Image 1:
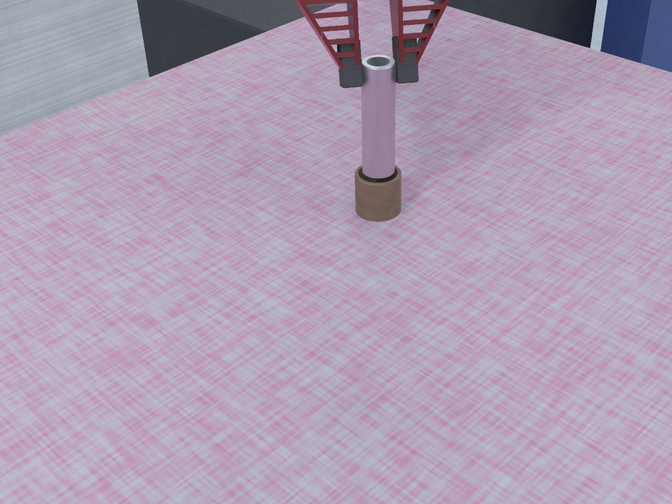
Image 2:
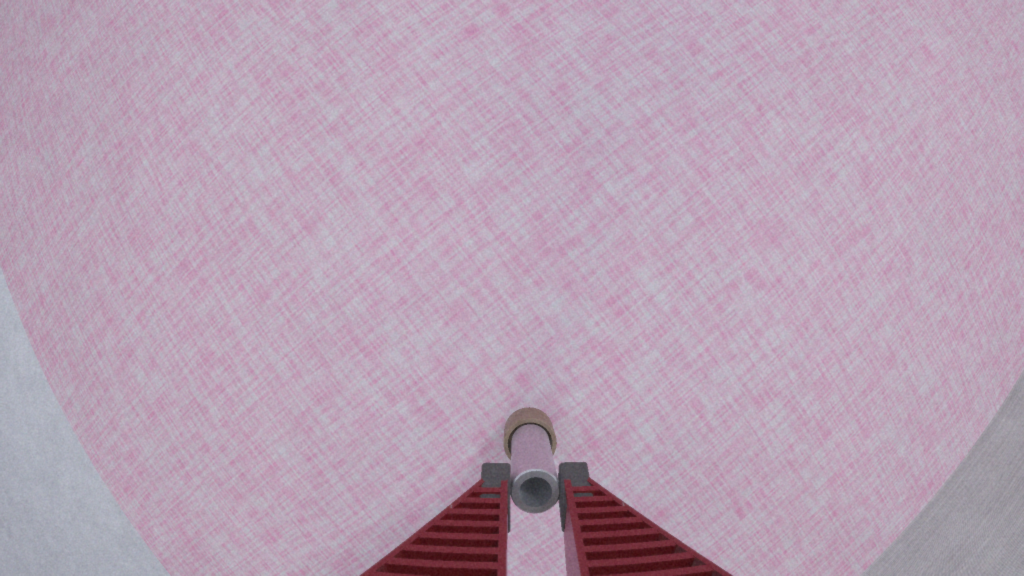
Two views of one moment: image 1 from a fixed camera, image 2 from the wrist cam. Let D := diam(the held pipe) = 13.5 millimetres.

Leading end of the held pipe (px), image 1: (378, 170)
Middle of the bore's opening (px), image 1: (378, 172)
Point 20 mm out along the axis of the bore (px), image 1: (377, 129)
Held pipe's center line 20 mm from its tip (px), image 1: (378, 126)
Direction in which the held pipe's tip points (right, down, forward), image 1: [0.03, 0.82, 0.58]
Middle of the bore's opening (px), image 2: (530, 443)
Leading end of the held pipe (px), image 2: (530, 442)
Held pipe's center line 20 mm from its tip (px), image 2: (532, 459)
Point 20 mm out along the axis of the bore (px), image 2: (532, 461)
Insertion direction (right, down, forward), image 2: [0.00, 0.01, 1.00]
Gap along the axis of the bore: 2 mm
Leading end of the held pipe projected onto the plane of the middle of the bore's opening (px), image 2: (530, 440)
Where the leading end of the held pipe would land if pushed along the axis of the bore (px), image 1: (378, 174)
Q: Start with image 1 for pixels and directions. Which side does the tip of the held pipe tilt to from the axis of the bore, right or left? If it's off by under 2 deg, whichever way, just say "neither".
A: neither
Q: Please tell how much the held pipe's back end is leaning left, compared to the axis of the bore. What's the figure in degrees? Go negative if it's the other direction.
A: 0
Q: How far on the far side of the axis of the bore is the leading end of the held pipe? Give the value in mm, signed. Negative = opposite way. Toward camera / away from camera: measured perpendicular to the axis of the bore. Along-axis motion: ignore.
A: -1
